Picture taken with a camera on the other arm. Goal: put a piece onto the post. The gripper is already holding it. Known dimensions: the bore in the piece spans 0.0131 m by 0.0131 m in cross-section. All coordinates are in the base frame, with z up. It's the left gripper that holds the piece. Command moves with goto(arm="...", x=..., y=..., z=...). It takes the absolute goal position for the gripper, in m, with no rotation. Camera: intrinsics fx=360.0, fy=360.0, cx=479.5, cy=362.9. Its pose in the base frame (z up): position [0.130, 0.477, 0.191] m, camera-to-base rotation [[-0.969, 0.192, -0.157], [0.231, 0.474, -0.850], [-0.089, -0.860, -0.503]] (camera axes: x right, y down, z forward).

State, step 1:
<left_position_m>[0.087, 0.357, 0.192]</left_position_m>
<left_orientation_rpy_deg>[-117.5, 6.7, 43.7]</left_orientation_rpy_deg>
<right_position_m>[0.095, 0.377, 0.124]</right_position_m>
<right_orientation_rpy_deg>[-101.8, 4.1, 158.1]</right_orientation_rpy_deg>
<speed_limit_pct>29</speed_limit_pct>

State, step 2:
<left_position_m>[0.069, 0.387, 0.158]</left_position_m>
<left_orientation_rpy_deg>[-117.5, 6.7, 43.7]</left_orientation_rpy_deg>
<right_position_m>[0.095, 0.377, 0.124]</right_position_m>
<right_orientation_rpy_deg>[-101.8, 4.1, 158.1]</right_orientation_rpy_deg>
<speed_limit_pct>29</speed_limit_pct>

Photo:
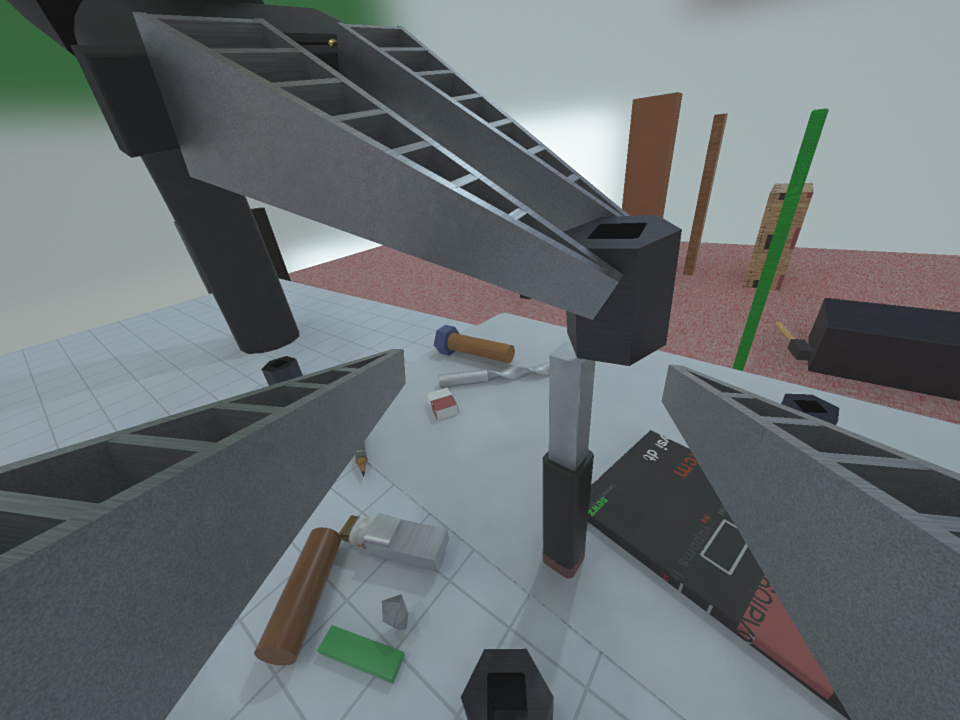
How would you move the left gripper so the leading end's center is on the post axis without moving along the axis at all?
goto(arm="left", x=0.077, y=0.376, z=0.158)
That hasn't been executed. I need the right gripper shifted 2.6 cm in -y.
goto(arm="right", x=0.095, y=0.351, z=0.124)
